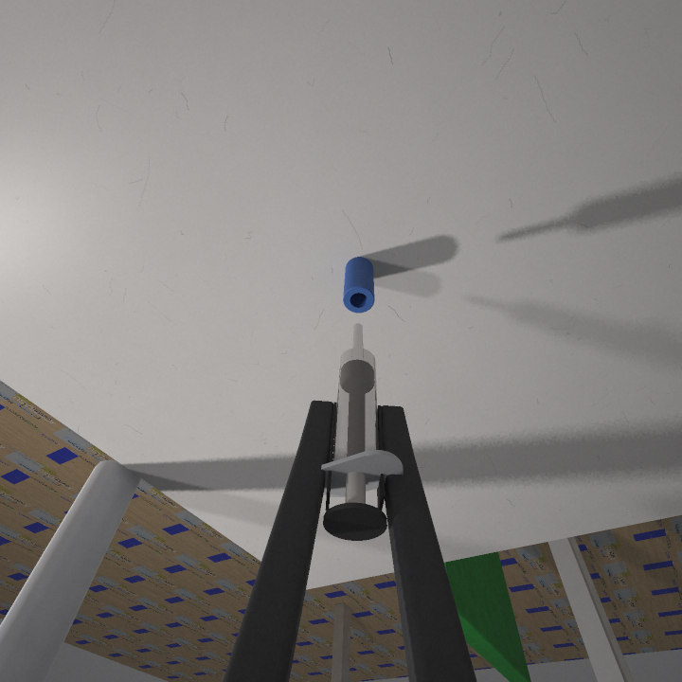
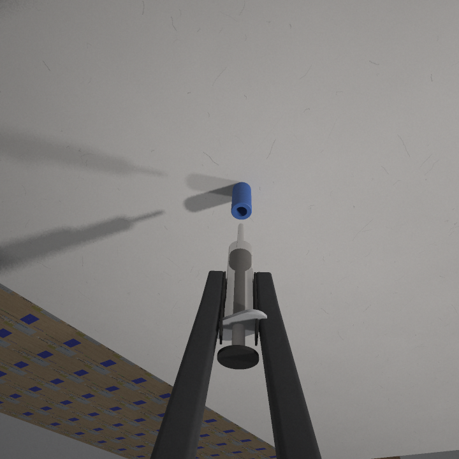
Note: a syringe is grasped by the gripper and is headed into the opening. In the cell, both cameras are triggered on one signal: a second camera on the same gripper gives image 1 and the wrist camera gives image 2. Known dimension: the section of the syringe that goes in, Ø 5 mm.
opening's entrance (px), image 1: [358, 300]
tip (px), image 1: [358, 326]
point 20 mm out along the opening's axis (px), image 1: [358, 324]
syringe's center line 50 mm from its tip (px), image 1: [356, 409]
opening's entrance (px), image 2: [241, 211]
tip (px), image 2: [241, 225]
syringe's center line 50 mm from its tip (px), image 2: [239, 281]
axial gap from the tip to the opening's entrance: 19.7 mm
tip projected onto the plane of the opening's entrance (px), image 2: [241, 209]
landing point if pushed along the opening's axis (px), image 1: [358, 303]
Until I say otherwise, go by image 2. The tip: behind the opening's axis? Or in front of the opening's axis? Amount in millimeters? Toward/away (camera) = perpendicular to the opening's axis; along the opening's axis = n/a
in front, 1.7 mm
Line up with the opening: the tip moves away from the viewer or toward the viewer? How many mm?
away, 1.7 mm
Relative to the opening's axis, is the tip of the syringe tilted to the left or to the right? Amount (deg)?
0°
